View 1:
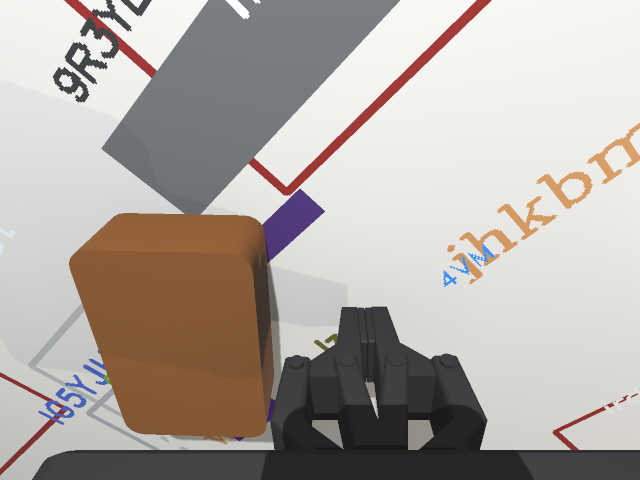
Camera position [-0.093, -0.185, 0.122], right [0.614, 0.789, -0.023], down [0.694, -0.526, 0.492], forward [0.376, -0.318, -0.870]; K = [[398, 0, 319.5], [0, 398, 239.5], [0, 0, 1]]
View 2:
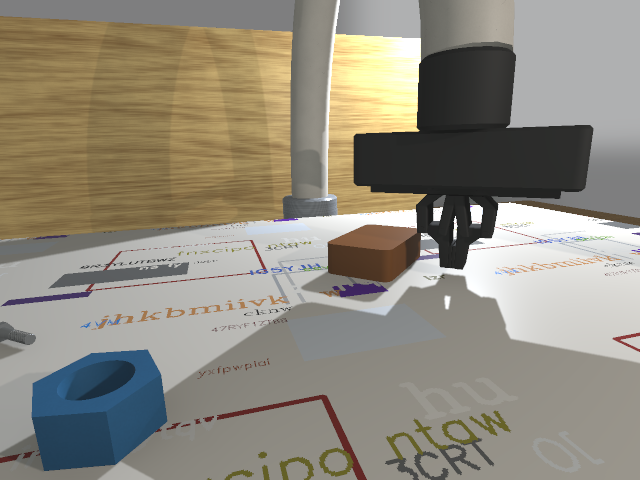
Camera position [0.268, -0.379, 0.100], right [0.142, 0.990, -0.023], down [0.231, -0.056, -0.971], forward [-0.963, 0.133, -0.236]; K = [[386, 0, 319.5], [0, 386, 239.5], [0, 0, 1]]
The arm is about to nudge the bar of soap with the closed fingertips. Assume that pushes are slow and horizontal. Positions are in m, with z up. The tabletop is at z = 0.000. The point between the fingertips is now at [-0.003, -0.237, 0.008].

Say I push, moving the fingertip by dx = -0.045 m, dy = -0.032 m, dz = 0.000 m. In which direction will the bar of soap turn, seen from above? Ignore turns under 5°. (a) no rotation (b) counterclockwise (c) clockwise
b

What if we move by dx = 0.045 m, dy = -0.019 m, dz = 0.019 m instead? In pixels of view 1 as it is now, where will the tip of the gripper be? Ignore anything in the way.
[392, 451]
